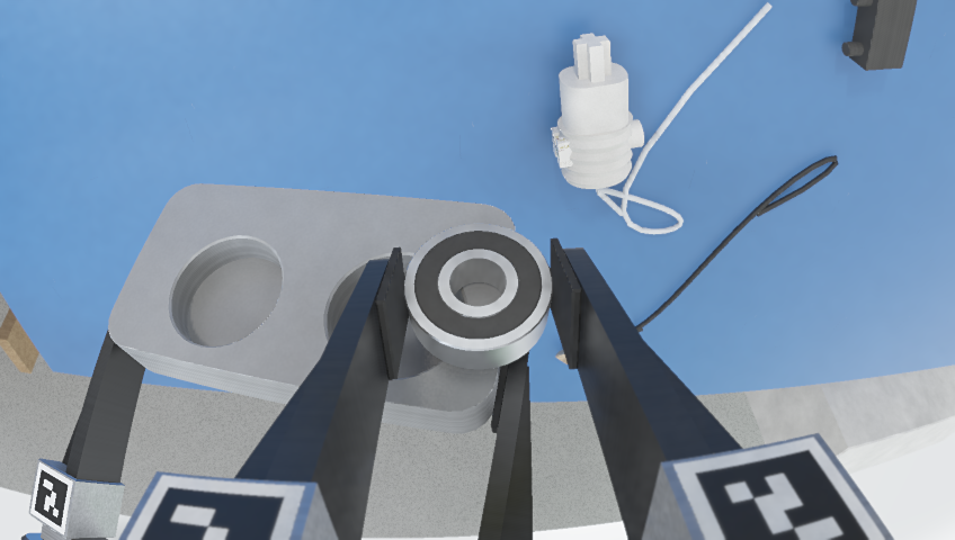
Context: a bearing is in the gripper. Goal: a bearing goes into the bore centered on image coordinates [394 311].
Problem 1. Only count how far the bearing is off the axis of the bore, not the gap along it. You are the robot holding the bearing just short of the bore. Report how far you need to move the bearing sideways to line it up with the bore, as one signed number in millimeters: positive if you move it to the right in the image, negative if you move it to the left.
-17.4 mm
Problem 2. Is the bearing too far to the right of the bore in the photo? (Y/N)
Y
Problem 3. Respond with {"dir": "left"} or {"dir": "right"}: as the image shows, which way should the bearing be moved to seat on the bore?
{"dir": "left"}
